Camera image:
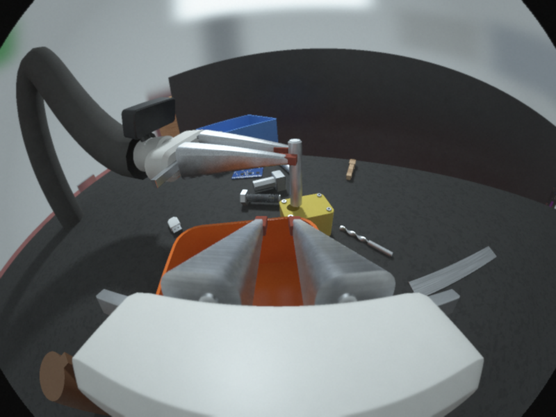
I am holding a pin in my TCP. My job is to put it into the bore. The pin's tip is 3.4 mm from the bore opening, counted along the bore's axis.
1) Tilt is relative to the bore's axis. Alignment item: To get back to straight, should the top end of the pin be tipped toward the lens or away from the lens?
The top end should be tipped 3.8° toward the lens.

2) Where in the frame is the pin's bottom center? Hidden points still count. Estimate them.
[296, 204]

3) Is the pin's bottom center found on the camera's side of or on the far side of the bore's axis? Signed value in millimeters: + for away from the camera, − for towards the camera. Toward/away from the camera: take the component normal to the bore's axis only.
-0.5

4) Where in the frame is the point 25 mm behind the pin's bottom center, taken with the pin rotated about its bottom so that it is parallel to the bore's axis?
[295, 183]

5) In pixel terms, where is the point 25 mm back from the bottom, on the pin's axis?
[295, 182]

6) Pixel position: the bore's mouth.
[293, 207]

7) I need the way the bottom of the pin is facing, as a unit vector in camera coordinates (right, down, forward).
[0.06, 0.84, 0.54]

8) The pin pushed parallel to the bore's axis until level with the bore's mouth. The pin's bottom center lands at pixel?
[296, 207]
